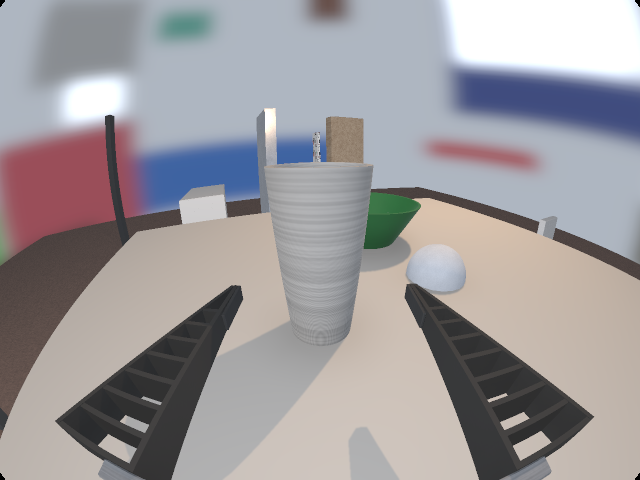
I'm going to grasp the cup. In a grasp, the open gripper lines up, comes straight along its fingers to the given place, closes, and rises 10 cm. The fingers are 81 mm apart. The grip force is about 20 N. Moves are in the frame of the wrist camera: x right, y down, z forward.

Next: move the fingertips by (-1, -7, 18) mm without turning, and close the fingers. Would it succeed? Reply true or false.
false
